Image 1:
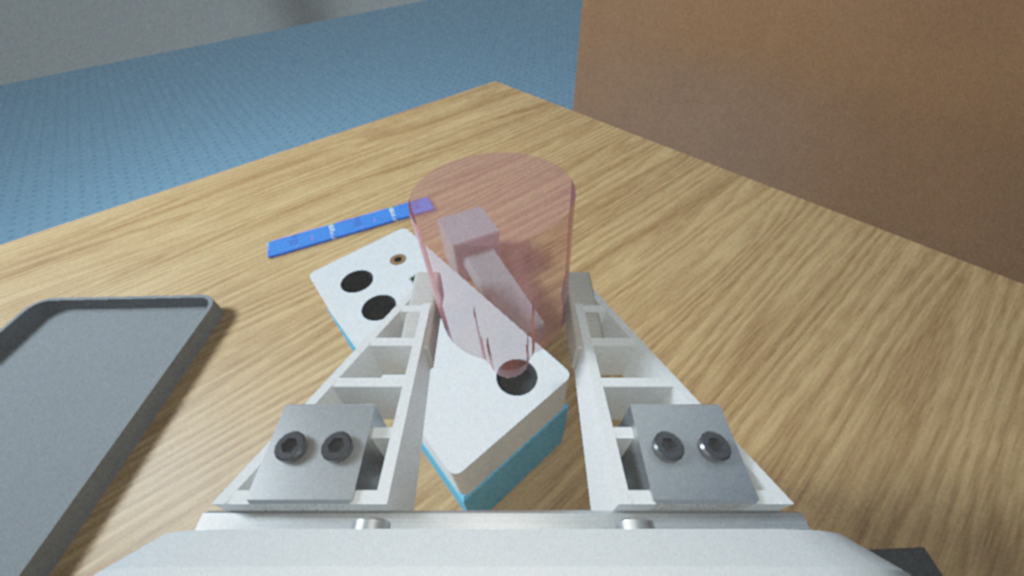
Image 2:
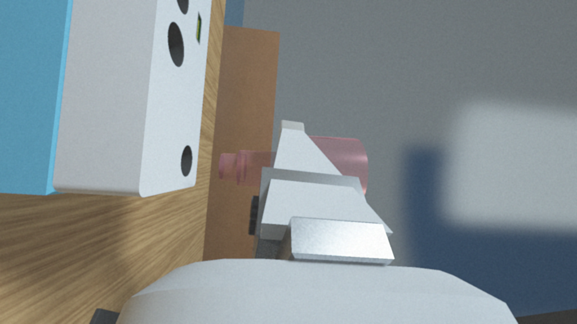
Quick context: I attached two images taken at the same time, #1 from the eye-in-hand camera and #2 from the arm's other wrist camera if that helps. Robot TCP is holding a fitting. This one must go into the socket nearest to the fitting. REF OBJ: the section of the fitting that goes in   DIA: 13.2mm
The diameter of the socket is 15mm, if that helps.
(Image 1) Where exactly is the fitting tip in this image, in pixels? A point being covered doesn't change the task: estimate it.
(509, 360)
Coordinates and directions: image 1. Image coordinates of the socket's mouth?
(516, 376)
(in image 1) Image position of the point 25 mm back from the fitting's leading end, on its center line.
(504, 312)
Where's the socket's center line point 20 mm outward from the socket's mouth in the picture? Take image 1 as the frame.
(515, 346)
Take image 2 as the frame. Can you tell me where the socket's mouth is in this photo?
(187, 160)
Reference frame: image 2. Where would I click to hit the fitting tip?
(221, 166)
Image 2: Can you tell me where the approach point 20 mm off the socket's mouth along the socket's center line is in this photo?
(228, 164)
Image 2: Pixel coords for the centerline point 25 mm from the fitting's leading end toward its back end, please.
(273, 169)
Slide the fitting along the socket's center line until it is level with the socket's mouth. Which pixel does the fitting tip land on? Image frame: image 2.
(183, 164)
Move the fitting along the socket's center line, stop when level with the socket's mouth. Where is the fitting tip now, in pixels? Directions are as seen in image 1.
(510, 387)
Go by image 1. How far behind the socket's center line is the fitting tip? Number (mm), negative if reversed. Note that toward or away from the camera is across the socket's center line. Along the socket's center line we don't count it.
-4.1
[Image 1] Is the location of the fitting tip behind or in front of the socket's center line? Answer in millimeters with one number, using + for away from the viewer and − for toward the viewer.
-4.1
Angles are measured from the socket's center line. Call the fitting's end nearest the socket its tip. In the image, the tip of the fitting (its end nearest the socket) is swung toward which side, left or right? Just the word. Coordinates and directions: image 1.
right
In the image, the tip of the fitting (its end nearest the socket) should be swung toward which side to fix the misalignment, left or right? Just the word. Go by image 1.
left
